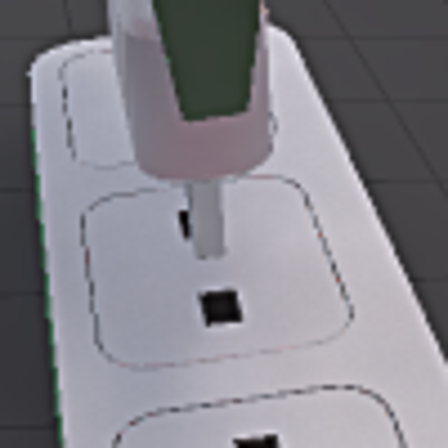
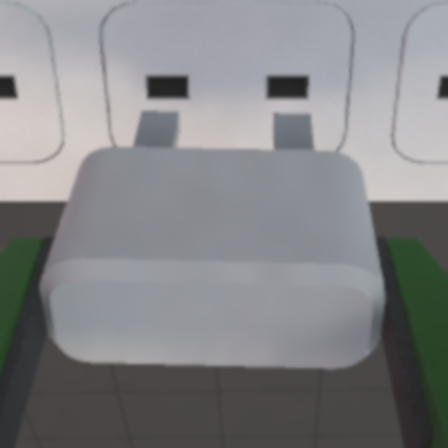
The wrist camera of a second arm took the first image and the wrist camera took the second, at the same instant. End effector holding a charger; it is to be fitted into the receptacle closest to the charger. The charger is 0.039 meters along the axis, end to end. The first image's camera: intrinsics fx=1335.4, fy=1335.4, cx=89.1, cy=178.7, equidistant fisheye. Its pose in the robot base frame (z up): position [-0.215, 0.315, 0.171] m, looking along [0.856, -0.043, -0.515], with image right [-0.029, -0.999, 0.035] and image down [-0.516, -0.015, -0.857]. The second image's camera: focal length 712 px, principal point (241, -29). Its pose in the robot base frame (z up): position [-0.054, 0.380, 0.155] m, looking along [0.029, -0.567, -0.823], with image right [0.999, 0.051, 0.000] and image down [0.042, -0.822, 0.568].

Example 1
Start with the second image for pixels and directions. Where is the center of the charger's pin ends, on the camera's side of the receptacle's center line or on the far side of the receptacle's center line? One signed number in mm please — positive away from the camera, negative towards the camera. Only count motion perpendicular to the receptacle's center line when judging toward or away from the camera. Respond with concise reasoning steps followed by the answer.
The second image: leading end at (226, 119), receptacle at (227, 87)
The first image: leading end at (196, 202), receptacle at (208, 263)
Let g be the gap along the axis, d the offset away from the second image's camera, and s the offset to the right in the second image
s ≈ 0.0 mm
In the second image it looks 5.4 mm out along the axis: 0.58 g + 0.81 d = 5.4
In the first image it looks 8.9 mm out along the axis: 0.81 g + 0.05 d + 0.58 s = 8.9
Solving: g = 11.1 mm, d = -1.3 mm
So: -1.3
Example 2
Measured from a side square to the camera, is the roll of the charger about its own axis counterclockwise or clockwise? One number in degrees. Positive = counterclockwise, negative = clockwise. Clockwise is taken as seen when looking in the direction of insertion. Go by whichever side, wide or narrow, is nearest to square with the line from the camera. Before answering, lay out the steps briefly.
Across its leading end, its midline runs from (142, 118) to (310, 121)
Square to the camera, that would run from (142, 113) to (309, 125)
So it's rolled about 4° counterclockwise
So: 4
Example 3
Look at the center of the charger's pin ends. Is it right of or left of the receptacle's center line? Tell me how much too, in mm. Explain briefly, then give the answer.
Leading end at (226, 119), receptacle at (227, 87)
Gap along the axis ≈ 11.0 mm
Pushed straight in, it lands at (227, 81)
Its miss has a component of 0.3 px left
Scale that way ≈ 5.46 px/mm
Offset = 0.3 / 5.46 = 0.1 mm
So: Left, 0.1 mm
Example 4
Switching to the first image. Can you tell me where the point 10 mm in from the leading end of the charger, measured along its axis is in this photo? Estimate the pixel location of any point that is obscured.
(191, 144)
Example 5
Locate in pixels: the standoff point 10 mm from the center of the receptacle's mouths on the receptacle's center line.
(204, 207)
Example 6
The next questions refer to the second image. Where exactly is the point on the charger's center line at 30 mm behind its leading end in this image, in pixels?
(215, 263)
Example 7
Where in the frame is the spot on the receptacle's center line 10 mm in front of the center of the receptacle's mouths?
(226, 122)
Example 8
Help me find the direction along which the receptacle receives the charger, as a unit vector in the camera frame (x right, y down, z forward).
[0.00, -0.44, 0.90]
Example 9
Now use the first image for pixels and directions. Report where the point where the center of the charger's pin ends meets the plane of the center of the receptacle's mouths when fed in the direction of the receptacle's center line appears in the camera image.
(200, 264)
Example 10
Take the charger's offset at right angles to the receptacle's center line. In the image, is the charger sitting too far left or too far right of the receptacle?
Left
